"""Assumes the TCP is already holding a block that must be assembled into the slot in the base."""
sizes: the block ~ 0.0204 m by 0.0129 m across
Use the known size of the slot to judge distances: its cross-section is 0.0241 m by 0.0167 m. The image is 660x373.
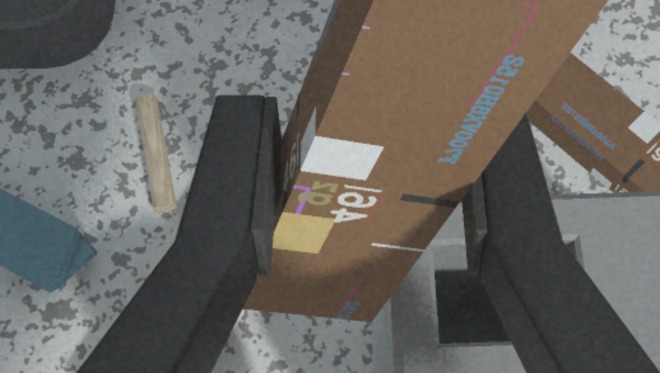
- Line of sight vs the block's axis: 29.4°
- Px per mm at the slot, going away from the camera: 5.9
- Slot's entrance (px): [509, 289]
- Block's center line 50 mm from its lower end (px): [414, 81]
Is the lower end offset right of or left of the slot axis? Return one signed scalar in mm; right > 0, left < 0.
-32.1
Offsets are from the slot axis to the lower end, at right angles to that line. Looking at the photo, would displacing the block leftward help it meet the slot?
No
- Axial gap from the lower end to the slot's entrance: 7.7 mm
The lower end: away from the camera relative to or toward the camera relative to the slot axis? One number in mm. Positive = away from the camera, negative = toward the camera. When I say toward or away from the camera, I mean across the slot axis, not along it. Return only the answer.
-5.4
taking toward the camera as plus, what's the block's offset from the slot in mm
+5.4 mm
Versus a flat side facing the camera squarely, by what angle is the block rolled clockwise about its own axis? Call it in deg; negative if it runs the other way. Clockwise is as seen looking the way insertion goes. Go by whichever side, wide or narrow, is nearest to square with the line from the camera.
-24.4
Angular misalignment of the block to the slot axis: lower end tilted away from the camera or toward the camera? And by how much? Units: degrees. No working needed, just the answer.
Toward, 12.4°
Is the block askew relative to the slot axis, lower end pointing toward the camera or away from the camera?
Toward
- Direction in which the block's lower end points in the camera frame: [-0.29, 0.56, 0.77]
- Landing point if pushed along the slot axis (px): [311, 291]
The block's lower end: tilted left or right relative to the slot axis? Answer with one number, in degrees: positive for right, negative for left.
-15.3
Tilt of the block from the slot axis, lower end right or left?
Left
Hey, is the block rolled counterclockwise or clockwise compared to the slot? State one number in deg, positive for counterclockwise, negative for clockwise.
-2.1
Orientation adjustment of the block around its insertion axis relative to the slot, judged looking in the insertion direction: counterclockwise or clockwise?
counterclockwise
